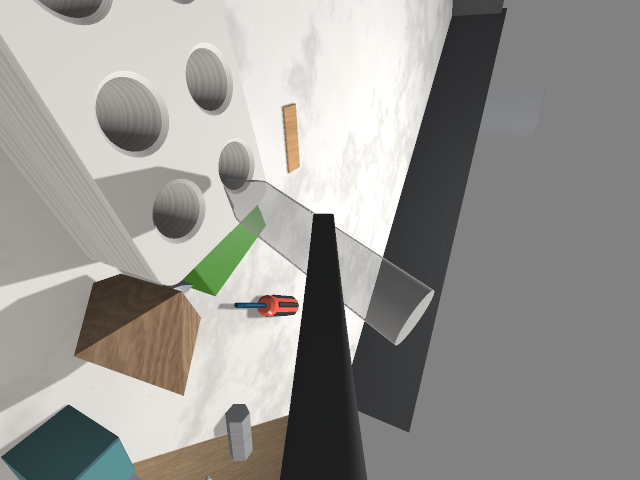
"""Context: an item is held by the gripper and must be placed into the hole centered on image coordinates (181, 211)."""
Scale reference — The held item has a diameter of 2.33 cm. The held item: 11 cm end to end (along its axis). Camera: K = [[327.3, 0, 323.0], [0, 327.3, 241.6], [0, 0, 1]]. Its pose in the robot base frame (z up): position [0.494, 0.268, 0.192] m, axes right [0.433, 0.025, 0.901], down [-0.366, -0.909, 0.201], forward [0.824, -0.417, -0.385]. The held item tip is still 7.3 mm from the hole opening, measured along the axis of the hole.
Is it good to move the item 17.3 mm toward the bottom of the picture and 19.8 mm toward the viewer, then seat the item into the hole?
Not yet. Swing the item's rear end 19 degrees toward the top of the picture and 8 degrees away from the viewer, pivoting on its leading end. Then make that move, and slide it straight in.
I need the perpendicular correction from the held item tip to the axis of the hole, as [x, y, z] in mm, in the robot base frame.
[-24.9, -8.3, 0.0]
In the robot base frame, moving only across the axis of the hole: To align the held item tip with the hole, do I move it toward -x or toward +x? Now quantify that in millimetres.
-x, 24.9 mm
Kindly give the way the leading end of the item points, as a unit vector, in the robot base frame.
[0.25, 0.25, -0.94]
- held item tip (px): (228,184)
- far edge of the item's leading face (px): (232,185)
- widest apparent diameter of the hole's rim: 57 px
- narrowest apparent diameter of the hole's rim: 45 px
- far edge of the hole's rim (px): (202,214)
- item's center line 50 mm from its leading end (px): (296,232)
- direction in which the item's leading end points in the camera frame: [-0.73, -0.50, 0.47]
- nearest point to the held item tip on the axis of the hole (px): (193,214)
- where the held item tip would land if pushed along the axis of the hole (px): (217,182)
